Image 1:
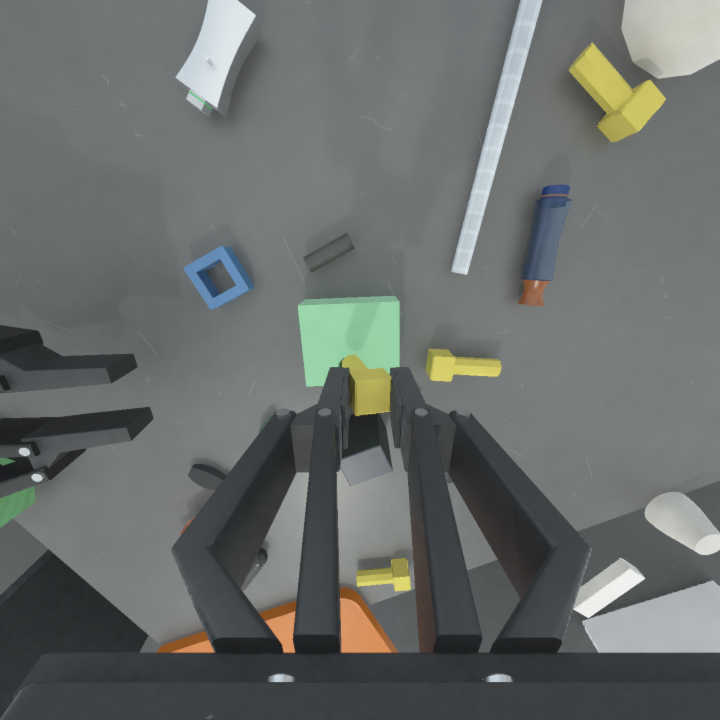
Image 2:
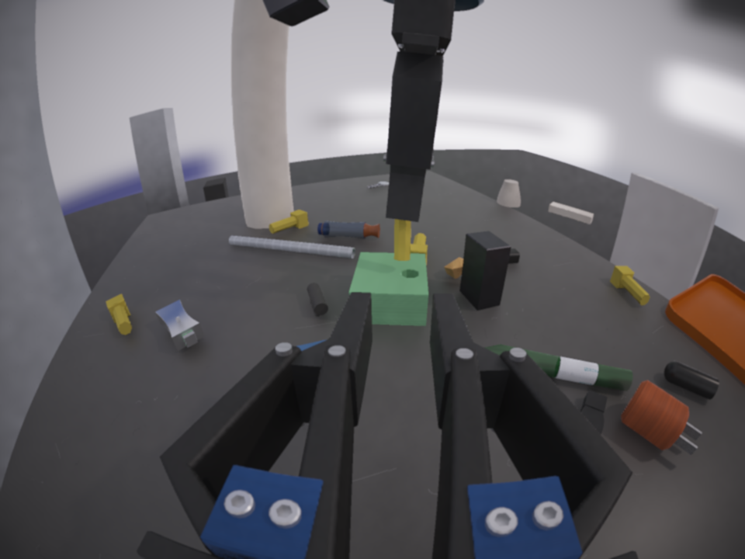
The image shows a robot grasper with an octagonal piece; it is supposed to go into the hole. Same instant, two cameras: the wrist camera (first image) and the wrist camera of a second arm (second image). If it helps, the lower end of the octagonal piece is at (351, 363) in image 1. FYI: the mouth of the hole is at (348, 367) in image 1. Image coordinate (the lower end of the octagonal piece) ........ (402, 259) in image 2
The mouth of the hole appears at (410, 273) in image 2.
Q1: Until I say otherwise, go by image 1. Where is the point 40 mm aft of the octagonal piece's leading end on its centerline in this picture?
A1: (369, 390)
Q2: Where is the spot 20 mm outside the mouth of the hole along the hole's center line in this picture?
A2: (347, 379)
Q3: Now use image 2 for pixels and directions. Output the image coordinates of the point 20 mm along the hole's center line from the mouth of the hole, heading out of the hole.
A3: (410, 248)
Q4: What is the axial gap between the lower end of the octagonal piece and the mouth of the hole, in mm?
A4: 10.2 mm
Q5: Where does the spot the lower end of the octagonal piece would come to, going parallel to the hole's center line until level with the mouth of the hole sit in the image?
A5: (401, 271)
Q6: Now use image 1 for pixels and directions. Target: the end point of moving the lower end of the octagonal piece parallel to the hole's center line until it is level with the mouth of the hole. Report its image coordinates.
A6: (351, 358)
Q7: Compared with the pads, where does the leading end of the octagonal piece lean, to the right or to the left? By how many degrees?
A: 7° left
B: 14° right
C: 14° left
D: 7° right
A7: C
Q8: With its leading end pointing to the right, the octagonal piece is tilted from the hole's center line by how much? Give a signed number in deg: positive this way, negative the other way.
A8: -14
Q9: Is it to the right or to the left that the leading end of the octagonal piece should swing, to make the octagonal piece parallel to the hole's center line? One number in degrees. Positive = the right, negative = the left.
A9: 14
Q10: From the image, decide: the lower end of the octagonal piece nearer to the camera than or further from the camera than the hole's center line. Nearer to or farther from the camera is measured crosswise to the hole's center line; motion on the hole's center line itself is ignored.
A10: nearer
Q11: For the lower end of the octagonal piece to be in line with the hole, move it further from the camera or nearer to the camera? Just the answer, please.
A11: further
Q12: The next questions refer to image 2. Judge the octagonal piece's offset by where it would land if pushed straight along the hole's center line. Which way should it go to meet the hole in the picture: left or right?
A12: Right
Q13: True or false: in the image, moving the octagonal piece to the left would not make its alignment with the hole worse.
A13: False
